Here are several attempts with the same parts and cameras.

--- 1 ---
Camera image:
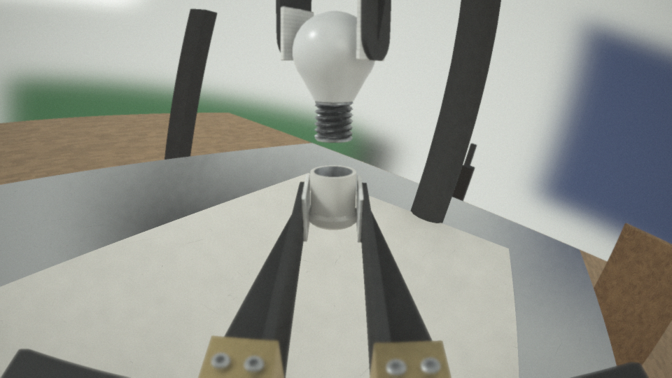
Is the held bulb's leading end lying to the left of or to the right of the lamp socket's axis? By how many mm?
0 mm
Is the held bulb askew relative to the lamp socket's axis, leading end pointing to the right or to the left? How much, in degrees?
0°

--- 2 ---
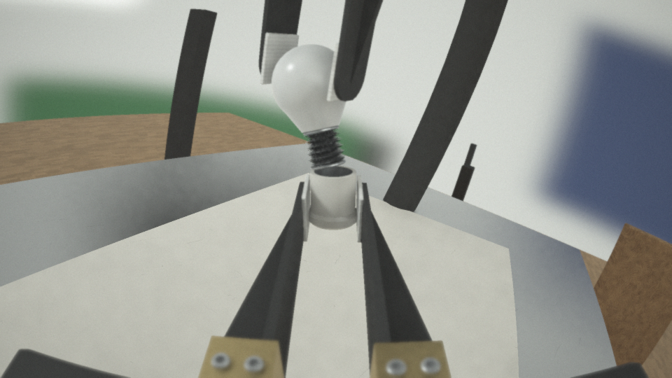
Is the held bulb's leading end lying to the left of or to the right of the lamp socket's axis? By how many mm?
left, 2 mm
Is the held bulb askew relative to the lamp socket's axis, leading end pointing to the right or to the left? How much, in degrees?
right, 12°

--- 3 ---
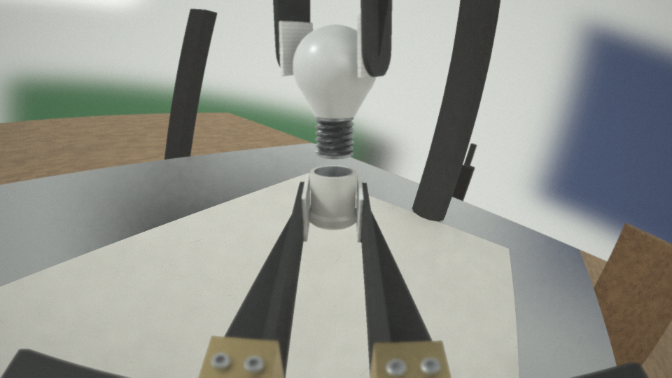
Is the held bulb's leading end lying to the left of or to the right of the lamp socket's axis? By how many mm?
0 mm
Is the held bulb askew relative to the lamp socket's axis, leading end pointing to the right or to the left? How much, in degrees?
0°

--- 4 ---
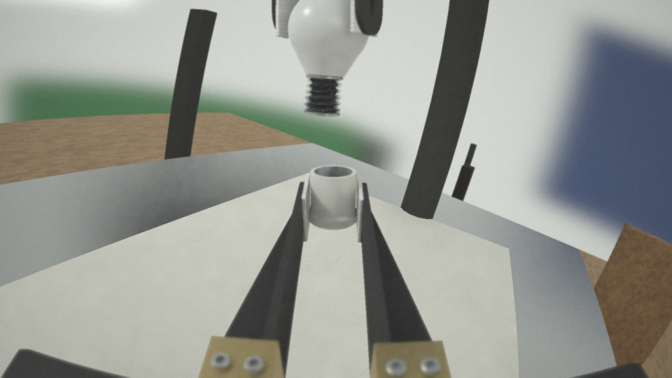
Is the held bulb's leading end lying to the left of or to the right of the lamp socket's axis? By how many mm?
left, 5 mm
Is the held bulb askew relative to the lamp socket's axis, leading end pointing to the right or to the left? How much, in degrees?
left, 4°

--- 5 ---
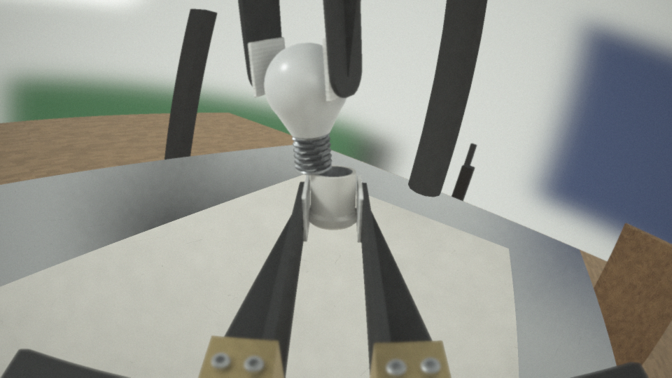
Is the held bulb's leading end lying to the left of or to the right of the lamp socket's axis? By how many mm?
left, 9 mm
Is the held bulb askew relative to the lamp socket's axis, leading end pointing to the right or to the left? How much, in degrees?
right, 4°

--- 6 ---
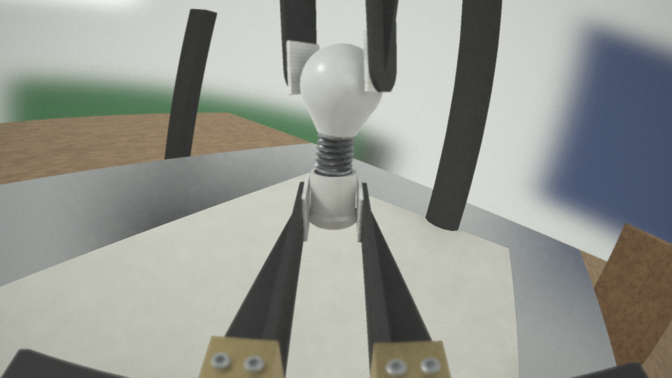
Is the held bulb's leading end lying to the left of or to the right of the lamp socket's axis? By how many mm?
0 mm
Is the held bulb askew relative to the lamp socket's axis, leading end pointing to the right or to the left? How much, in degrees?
left, 5°

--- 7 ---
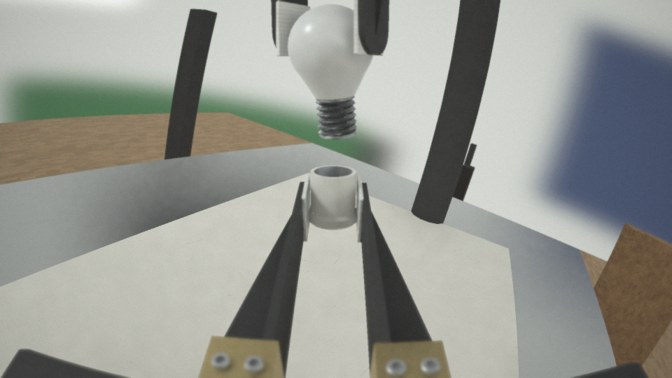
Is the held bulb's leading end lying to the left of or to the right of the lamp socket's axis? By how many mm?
right, 2 mm
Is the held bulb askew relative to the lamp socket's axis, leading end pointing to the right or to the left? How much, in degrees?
right, 5°
